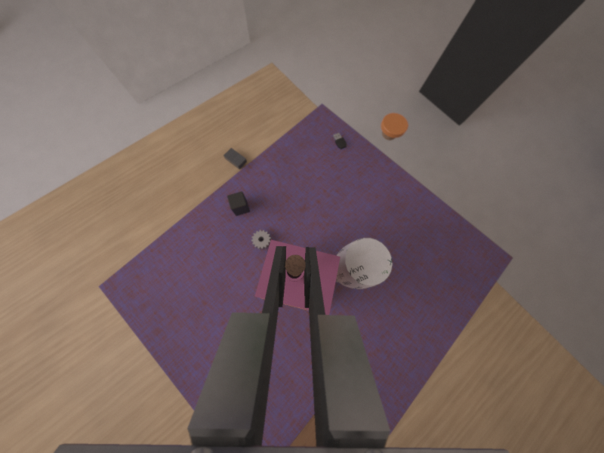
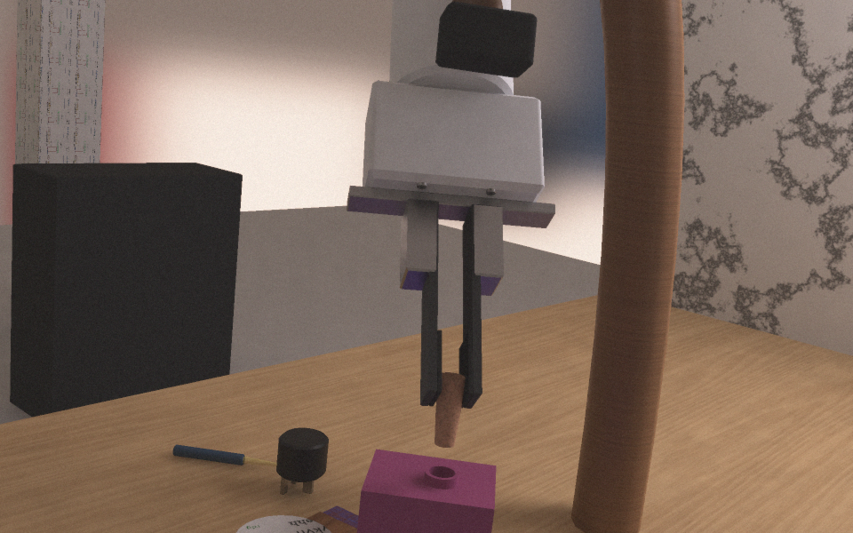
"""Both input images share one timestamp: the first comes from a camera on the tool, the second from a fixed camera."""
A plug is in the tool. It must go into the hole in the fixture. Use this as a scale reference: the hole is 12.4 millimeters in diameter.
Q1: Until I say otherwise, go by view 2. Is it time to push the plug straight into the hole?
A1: Yes. It's lined up and straight, so slide it straight in.

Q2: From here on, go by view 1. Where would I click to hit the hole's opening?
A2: (294, 270)

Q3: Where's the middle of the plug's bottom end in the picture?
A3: (295, 269)

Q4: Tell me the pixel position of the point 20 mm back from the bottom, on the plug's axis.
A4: (295, 266)

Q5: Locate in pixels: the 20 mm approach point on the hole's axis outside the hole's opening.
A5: (294, 268)

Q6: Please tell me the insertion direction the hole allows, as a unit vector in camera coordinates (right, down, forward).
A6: [-0.03, 0.28, 0.96]

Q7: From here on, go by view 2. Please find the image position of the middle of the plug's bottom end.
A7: (444, 443)

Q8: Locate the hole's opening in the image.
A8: (441, 471)

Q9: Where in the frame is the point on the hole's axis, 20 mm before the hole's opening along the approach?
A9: (446, 431)

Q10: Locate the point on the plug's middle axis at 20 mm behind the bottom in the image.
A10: (449, 402)

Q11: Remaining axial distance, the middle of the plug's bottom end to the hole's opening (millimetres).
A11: 13.9 mm

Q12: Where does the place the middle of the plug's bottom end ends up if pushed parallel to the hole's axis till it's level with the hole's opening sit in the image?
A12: (441, 471)

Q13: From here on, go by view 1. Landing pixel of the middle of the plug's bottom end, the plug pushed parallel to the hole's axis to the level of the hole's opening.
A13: (294, 270)
